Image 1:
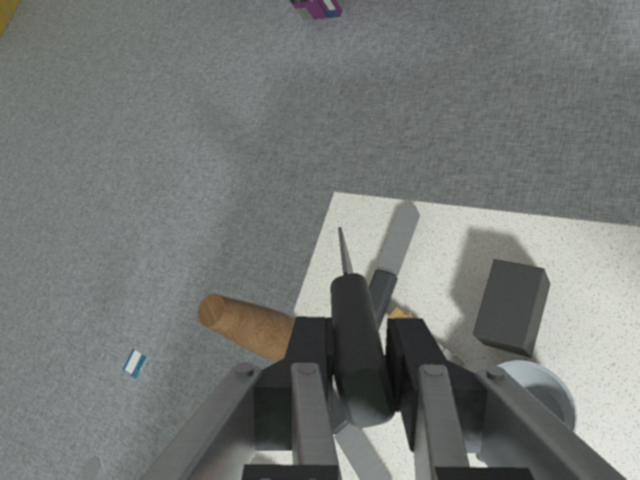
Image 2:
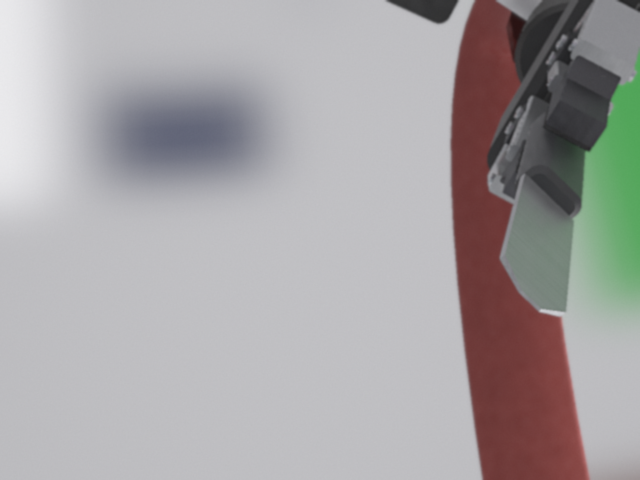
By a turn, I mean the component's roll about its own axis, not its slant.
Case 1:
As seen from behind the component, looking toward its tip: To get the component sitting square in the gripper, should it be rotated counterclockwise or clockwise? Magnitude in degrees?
16 degrees clockwise
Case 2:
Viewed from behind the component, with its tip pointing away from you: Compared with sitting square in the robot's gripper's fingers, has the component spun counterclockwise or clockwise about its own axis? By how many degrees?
16 degrees counterclockwise
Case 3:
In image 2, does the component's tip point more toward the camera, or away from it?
Toward
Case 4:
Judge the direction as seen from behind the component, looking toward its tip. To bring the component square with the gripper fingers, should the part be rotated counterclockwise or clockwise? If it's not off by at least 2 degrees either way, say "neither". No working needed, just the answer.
Clockwise
